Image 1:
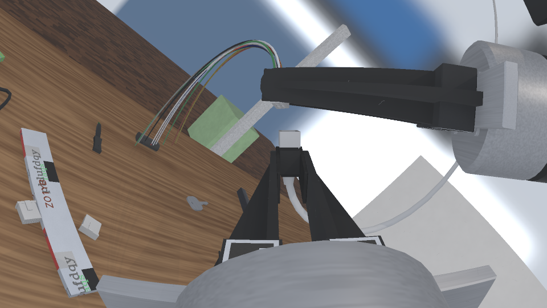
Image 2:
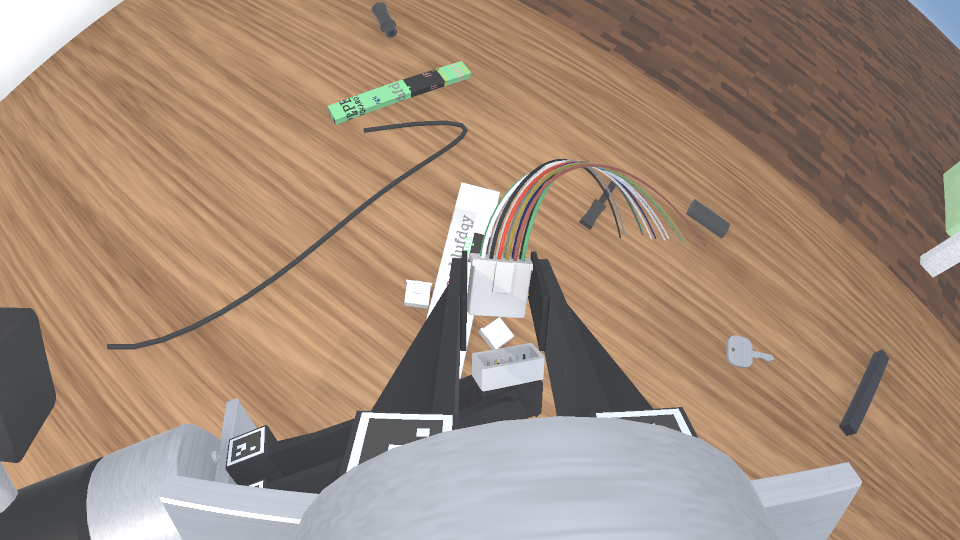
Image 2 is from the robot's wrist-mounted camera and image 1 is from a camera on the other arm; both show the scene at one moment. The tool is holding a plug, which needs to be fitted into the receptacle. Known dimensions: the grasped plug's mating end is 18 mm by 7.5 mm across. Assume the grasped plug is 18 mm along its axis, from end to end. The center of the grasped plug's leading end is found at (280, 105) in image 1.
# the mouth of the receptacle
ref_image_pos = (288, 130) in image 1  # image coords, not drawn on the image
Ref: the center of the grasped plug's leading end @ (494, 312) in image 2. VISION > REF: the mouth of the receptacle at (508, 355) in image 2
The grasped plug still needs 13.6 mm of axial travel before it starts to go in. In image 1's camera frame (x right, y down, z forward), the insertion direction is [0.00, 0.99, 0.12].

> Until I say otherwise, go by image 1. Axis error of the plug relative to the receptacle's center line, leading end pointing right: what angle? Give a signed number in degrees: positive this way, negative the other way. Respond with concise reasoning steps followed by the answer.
Leading end at (280, 105)
10 mm back along its center line: (279, 87)
If it were straight, that would be at (280, 87)
The difference has a component of 0.9 px left
At about 1.85 px/mm, that's 0.9 / 1.85 = 0.5 mm
Its tail end leans asin(0.5 / 10) = 3° that way, so its leading end points right
Final answer: 3
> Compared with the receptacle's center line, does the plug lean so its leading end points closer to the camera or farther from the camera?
Closer
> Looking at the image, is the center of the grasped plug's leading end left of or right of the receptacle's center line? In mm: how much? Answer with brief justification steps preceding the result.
Leading end at (280, 105), receptacle at (288, 130)
Gap along the axis ≈ 13.6 mm
Pushed straight in, it lands at (280, 131)
Its miss has a component of 8.4 px left
Scale that way ≈ 1.83 px/mm
Offset = 8.4 / 1.83 = 4.6 mm
Final answer: 4.6 mm left
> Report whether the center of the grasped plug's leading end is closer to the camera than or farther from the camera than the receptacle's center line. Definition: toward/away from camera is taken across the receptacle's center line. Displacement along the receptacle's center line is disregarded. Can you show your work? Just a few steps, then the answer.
Image 1: leading end at (280, 105), receptacle at (288, 130)
Image 2: leading end at (494, 312), receptacle at (508, 355)
Let g be the gap along the axis, d the offset away from image 1's camera, and s the offset to the right in image 1
s ≈ -4.6 mm
In image 1 it looks 13.5 mm out along the axis: 1.0 g + 0.04 d = 13.5
In image 2 it looks -4.5 mm across the axis (right is positive): 0.94 d + 0.34 s = -4.5
Solving: g = 13.6 mm, d = -3.1 mm
Final answer: Closer
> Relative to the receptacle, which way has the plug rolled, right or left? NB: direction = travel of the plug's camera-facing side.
Left
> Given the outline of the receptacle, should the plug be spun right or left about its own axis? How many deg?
10° right
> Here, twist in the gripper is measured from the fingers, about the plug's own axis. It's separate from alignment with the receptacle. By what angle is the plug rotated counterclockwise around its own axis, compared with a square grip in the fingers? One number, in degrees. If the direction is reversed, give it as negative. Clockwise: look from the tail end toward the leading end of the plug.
8
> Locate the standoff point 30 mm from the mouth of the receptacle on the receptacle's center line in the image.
(288, 76)
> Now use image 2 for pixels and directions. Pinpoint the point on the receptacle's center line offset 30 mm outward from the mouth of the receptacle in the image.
(509, 267)
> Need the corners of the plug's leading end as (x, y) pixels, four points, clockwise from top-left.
(465, 307), (519, 310), (524, 318), (468, 315)
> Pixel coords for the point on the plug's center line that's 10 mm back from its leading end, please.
(498, 282)
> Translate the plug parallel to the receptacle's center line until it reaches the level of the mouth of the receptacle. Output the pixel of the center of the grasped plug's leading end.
(494, 350)
